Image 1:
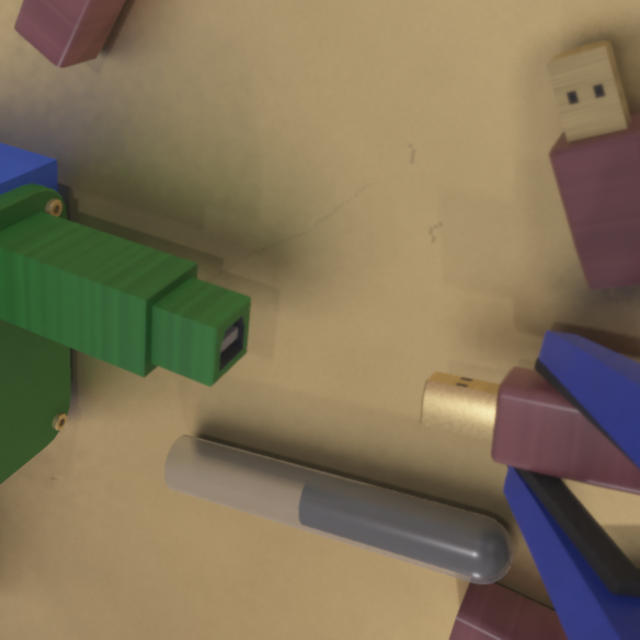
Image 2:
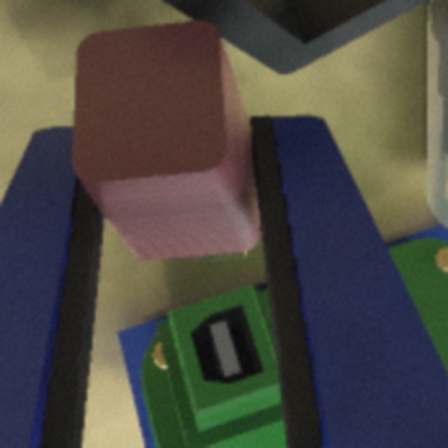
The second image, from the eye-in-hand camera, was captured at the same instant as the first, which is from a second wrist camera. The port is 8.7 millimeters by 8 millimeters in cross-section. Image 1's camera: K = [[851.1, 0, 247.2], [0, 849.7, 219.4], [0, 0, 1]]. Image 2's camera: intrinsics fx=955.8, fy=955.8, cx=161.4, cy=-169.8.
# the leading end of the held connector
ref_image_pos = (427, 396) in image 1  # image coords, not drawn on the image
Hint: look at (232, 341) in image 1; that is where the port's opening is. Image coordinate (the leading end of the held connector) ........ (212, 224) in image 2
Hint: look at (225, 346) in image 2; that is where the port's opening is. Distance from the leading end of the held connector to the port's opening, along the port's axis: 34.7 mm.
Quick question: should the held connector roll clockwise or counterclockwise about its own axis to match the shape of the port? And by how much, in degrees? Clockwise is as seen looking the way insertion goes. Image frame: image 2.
counterclockwise, 15 degrees
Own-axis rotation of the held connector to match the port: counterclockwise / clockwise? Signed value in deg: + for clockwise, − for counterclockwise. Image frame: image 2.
-15
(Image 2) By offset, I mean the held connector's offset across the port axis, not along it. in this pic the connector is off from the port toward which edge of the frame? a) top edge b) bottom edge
a
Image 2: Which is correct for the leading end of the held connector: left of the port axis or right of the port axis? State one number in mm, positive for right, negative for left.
-1.1
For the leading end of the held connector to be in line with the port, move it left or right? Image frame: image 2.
right
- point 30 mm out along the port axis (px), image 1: (391, 400)
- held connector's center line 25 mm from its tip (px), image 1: (587, 430)
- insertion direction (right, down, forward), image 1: [-0.87, -0.26, 0.41]
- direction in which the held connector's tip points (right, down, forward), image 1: [-0.89, -0.12, 0.44]
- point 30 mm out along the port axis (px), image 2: (224, 284)
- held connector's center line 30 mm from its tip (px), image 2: (156, 114)
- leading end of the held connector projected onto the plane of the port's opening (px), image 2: (215, 306)
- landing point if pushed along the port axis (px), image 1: (246, 330)
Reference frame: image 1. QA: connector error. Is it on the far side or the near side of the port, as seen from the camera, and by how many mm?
Far side, 4.3 mm
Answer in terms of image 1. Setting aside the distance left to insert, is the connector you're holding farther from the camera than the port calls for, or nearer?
Farther
